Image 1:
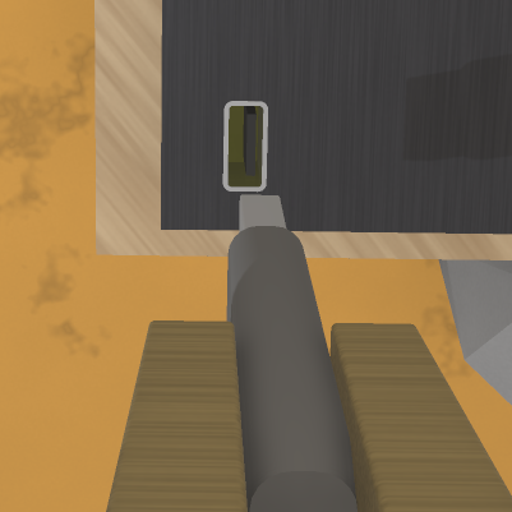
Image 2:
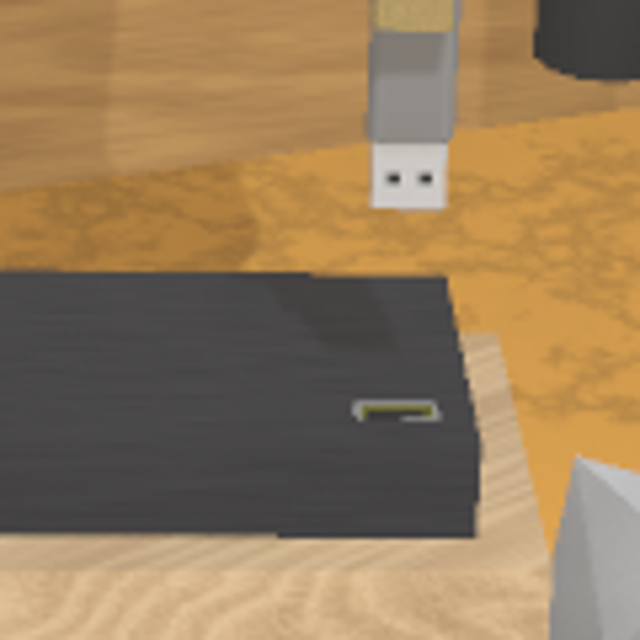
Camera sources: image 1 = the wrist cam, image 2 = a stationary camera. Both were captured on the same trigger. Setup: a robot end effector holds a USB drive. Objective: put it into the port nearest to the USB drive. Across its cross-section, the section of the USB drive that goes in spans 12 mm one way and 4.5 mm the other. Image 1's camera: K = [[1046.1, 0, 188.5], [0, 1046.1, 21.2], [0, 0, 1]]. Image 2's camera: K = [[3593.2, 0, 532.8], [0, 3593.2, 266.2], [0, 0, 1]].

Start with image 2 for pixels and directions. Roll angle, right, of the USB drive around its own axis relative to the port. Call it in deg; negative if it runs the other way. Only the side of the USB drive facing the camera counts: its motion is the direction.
0.0

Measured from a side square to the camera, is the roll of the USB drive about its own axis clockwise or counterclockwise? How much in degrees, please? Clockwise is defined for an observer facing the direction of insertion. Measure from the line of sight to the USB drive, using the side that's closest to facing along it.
Unclear from this view: somewhere between 17.0° clockwise and 17.0° counterclockwise. I'd look again from closer, or from another side.

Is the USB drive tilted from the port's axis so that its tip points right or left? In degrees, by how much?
0.3° right
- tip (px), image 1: (258, 244)
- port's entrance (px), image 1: (245, 146)
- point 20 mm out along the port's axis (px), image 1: (252, 192)
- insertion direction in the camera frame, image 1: [0.01, -0.18, 0.98]
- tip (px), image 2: (406, 204)
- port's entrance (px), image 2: (396, 411)
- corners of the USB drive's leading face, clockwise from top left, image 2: (369, 198), (442, 199), (444, 210), (371, 209)
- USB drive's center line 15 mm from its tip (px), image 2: (410, 119)
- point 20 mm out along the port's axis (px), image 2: (402, 302)
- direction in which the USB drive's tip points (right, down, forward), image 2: [-0.06, 0.91, 0.41]
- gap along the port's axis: 37.8 mm
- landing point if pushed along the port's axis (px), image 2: (396, 411)
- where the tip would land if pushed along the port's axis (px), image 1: (244, 146)

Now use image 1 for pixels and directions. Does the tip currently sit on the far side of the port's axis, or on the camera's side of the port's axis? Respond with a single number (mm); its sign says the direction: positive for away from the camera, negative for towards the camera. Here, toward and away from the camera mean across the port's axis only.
-0.1

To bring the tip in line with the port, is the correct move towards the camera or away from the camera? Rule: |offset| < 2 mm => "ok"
ok
